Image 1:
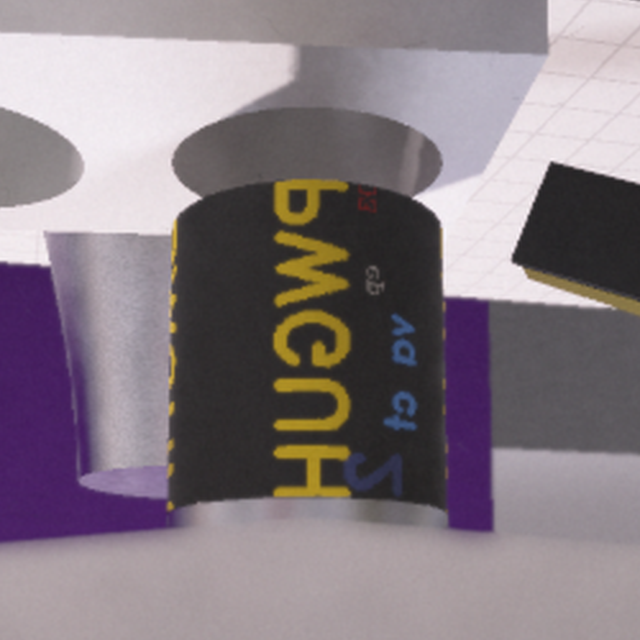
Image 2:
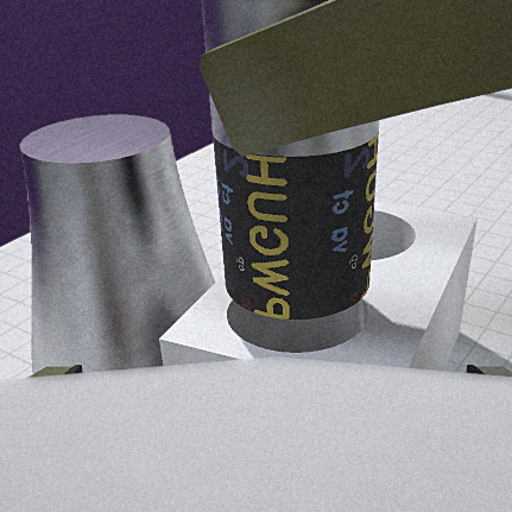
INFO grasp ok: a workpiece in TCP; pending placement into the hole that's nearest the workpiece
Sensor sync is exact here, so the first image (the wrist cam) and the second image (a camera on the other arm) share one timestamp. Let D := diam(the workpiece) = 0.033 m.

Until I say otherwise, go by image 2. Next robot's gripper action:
It's lined up and straight, so guide it straight in.
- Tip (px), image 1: [307, 231]
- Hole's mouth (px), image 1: [307, 168]
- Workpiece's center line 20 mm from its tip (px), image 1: [307, 390]
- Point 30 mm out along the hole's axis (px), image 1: [307, 405]
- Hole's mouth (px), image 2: [297, 310]
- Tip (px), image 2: [297, 281]
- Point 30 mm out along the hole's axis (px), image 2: [295, 191]
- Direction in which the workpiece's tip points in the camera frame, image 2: [0.03, 0.82, 0.58]
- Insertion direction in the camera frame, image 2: [0.03, 0.82, 0.58]
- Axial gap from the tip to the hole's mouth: 0.0081 m
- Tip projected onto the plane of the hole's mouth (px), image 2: [297, 311]
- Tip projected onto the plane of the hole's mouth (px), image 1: [307, 168]
